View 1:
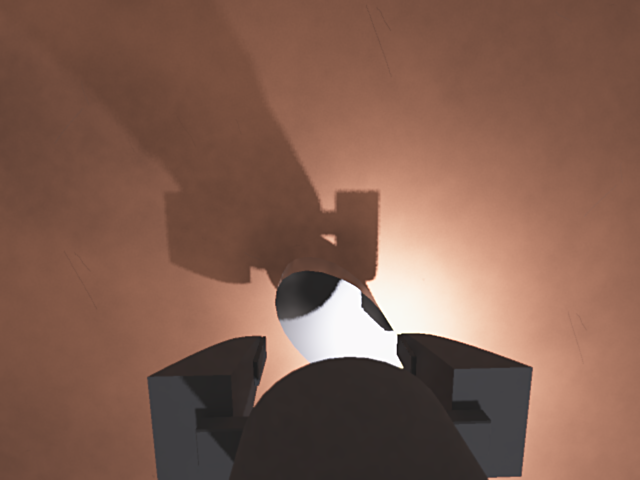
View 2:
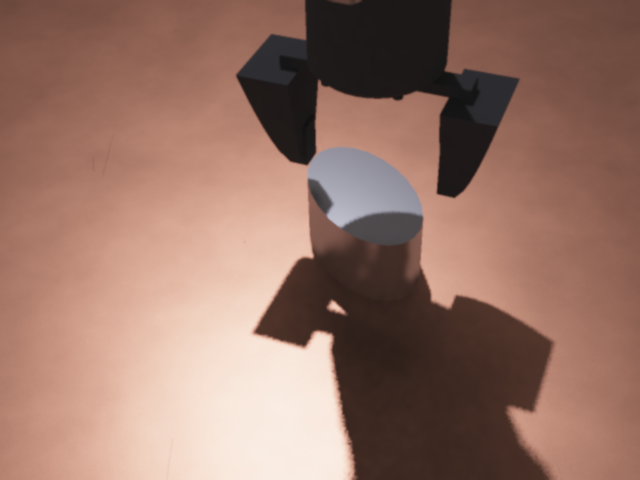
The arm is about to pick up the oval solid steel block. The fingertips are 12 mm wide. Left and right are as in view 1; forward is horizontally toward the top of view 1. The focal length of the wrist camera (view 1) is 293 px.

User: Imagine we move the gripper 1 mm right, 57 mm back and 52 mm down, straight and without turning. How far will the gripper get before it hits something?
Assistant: About 19 mm

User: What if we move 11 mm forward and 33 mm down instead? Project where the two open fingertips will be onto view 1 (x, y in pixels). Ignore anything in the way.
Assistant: [274, 304] and [381, 302]

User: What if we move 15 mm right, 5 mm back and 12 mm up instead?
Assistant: [294, 368] and [432, 365]

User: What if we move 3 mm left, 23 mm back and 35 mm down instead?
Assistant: [271, 352] and [375, 350]

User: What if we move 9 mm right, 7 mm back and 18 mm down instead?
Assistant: [287, 341] and [401, 338]

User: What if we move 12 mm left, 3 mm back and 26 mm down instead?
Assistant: [253, 330] and [364, 328]

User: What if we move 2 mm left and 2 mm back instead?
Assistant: [263, 351] and [392, 348]

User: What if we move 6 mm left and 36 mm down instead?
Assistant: [265, 318] and [371, 316]

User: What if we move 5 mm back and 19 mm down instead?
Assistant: [271, 338] and [386, 336]
